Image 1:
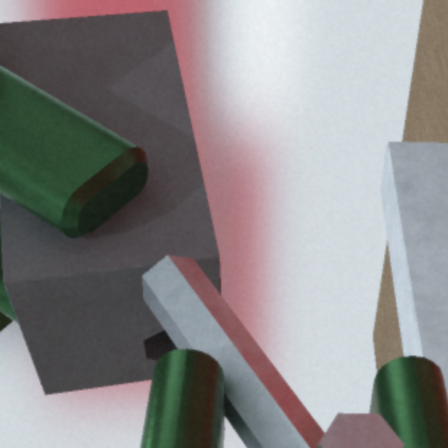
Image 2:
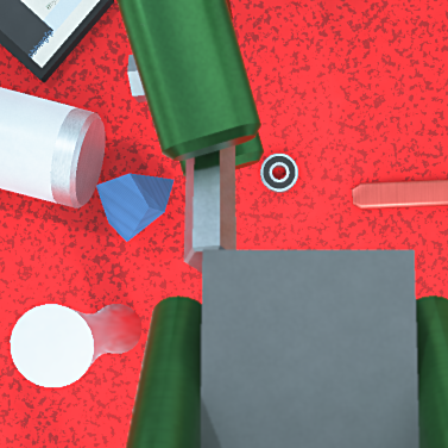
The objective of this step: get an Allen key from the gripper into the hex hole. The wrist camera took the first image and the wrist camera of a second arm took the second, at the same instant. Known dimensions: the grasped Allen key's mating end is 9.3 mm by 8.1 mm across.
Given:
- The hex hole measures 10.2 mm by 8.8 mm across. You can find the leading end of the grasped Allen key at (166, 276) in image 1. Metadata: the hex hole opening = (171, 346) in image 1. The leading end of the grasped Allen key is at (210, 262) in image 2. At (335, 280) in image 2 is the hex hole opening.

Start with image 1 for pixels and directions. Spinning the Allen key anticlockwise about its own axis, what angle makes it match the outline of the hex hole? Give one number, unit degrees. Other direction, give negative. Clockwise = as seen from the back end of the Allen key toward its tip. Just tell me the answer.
+5
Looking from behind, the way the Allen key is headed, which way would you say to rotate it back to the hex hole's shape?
Counterclockwise.
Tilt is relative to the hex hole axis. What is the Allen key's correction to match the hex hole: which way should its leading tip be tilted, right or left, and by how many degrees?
Right, 20 degrees
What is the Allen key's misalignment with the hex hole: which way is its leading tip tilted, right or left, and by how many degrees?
Left, 20 degrees
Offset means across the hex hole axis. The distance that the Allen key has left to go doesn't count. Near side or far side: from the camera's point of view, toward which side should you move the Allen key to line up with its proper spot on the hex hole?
Far side
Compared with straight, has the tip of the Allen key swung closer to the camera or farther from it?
farther
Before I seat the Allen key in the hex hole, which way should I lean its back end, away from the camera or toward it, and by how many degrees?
Away from the camera, by 2 degrees.
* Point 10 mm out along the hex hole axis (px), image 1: (179, 395)
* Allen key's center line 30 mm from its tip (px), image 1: (273, 424)
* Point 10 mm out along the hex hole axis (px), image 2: (334, 223)
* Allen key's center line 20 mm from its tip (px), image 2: (210, 171)
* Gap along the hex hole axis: 3.4 mm
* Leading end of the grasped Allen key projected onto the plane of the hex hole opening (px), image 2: (210, 281)
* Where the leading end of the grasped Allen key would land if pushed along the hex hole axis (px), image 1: (163, 258)
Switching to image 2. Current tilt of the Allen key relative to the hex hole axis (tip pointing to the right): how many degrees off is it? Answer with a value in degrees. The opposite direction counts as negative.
+2
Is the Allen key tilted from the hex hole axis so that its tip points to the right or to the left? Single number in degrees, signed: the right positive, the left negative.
+2
